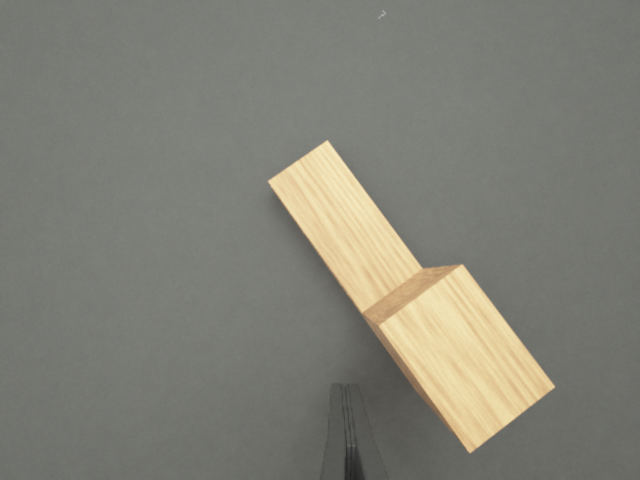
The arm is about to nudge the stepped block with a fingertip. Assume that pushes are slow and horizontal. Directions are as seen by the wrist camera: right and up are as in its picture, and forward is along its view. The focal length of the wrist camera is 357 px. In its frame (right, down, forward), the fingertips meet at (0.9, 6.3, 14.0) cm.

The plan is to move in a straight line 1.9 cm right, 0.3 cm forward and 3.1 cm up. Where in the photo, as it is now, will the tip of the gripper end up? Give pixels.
(390, 320)

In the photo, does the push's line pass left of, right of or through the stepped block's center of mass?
Through it

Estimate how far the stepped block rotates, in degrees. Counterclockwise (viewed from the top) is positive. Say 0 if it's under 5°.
0
